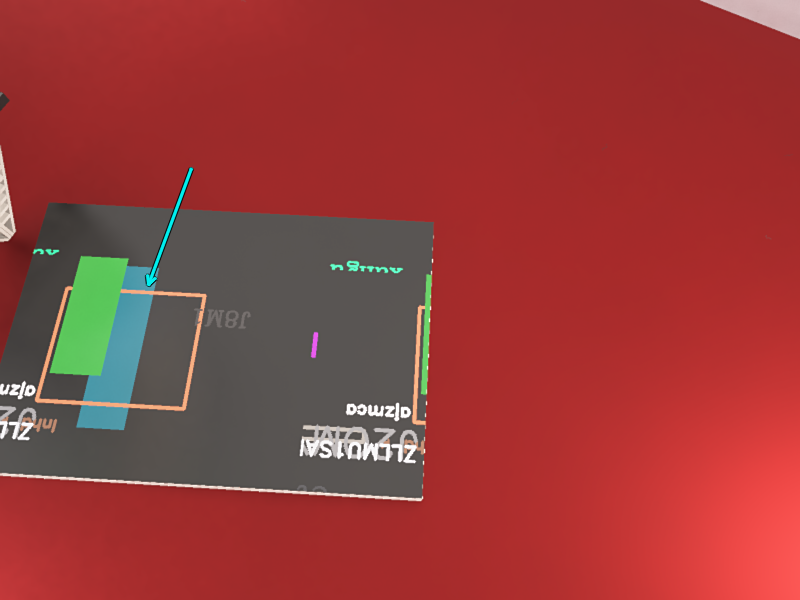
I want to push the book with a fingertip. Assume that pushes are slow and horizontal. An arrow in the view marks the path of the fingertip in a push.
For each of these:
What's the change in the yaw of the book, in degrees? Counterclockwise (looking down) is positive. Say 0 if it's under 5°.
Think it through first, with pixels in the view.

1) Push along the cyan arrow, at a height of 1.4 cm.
Center of mass: [224, 343]
Path: [191, 169] to [148, 284]
Looking along the push, its line passes 4.3 cm right of the center of mass.
Pushing on the right turns it counterclockwise.
Answer: 18
